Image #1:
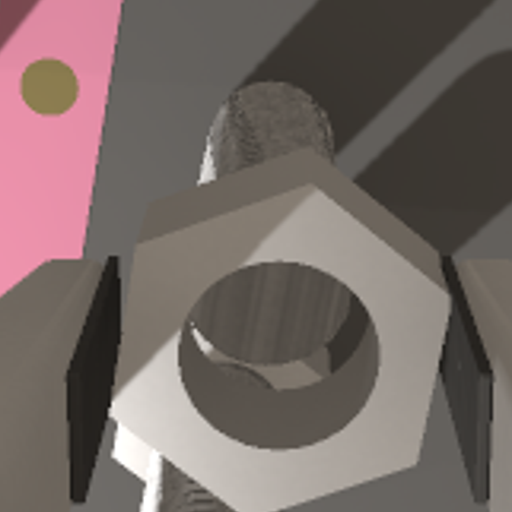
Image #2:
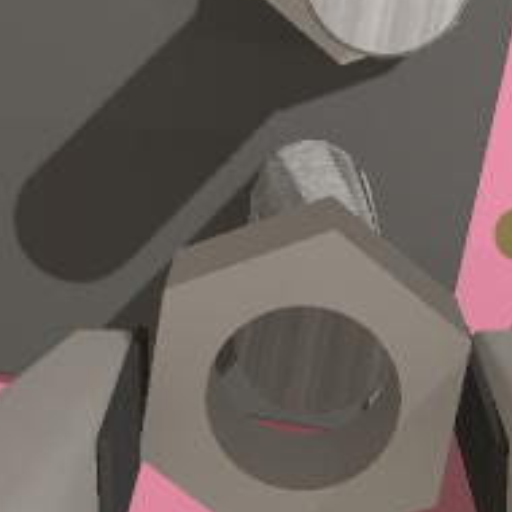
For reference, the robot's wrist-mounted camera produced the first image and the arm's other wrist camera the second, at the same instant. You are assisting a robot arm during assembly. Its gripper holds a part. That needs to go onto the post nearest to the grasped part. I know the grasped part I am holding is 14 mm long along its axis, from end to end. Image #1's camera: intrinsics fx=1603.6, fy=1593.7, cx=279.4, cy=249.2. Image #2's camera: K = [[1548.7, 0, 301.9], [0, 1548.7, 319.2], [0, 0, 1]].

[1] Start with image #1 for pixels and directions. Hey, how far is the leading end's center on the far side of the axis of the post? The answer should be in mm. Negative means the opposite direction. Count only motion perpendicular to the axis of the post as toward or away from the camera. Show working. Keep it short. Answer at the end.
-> Image #1: leading end at x=279, y=304, post at x=266, y=289
Image #2: leading end at x=303, y=350, post at x=315, y=338
Let g be the gap along the axis, d the offset away from image #1's camera, and s the offset to the right in image #1
s ≈ 1.1 mm
In image #1 it looks 1.3 mm out along the axis: 0.31 g + 0.95 d - 0.01 s = 1.3
In image #2 it looks 1.0 mm out along the axis: 0.3 g - 0.95 d - 0.04 s = 1.0
Solving: g = 3.9 mm, d = 0.1 mm
=> 0.1
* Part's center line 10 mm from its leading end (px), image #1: x=279, y=342
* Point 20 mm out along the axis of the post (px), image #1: x=264, y=366
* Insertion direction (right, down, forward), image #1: [0.00, -0.28, 0.96]
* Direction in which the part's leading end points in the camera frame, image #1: [0.00, -0.28, 0.96]
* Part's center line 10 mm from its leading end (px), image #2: x=303, y=385
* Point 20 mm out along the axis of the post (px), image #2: x=316, y=410
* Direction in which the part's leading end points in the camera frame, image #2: [0.00, -0.28, 0.96]
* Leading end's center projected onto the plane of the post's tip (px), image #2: x=303, y=337
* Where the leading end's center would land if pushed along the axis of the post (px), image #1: x=279, y=290
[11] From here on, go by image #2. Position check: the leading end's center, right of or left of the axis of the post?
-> Left
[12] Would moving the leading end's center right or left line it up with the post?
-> Right
